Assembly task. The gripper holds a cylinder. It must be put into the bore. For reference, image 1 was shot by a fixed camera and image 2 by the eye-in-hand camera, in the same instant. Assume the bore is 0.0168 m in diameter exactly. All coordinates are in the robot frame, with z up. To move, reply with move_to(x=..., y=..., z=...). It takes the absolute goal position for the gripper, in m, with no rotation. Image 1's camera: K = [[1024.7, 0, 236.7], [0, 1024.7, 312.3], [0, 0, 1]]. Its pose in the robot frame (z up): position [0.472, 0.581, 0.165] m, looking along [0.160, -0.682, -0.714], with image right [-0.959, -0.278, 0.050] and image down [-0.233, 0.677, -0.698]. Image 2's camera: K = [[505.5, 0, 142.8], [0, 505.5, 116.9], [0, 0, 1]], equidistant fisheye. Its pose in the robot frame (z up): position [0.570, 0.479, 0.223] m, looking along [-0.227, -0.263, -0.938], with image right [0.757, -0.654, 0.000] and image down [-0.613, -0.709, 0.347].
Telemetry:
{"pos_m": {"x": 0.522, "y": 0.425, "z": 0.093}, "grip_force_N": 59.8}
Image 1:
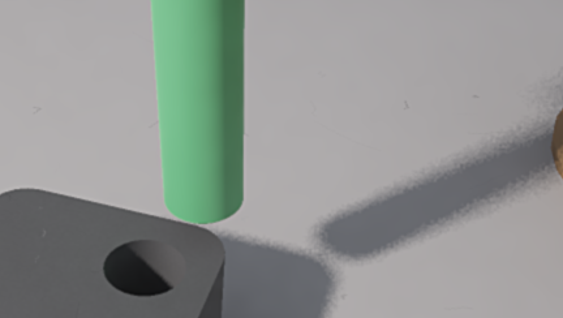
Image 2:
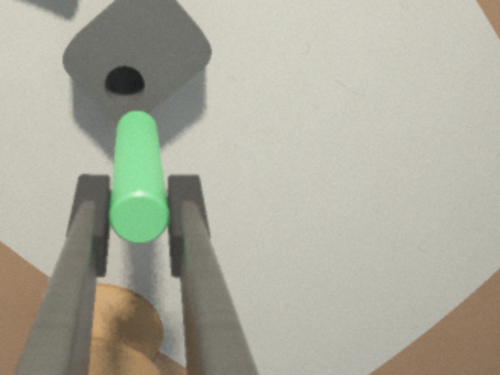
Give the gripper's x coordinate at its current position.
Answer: 0.522
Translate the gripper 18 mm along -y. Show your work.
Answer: Now at {"x": 0.522, "y": 0.425, "z": 0.093}
Move by {"x": 0.000, "y": -0.018, "z": 0.000}
x: 0.522 + 0.000 = 0.522
y: 0.425 - 0.018 = 0.407
z: 0.093 + 0.000 = 0.093
Answer: move_to(x=0.522, y=0.407, z=0.093)
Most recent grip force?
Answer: 59.8 N
